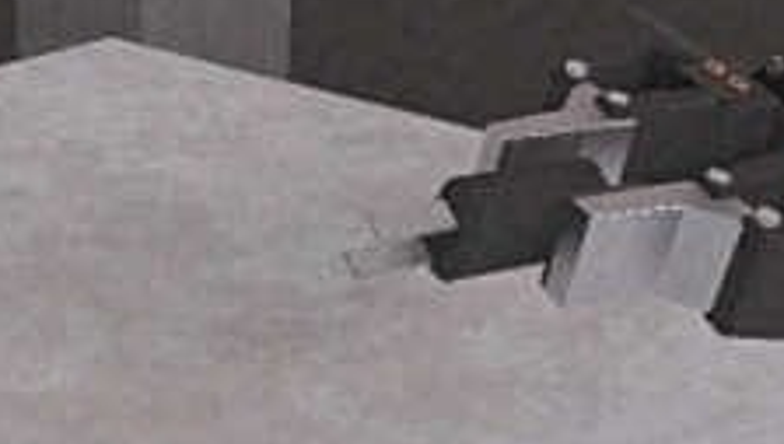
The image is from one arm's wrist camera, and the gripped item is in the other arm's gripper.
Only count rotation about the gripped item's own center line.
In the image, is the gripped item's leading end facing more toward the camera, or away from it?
Toward

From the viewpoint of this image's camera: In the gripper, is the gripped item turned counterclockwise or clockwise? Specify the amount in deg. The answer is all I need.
20° clockwise

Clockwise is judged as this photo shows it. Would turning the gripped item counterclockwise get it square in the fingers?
Yes

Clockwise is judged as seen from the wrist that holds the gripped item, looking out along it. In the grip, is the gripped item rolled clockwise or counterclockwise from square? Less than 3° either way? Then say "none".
Counterclockwise

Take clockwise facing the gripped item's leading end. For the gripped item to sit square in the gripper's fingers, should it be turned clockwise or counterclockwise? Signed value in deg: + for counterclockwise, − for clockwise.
+20
